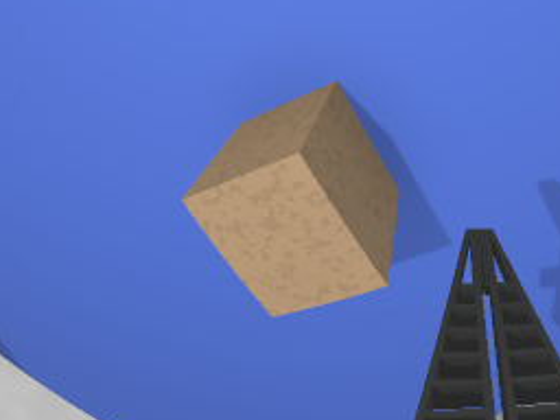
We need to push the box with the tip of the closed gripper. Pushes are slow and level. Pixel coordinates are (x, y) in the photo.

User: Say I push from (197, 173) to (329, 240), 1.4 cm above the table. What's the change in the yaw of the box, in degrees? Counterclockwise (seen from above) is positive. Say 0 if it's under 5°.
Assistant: 28
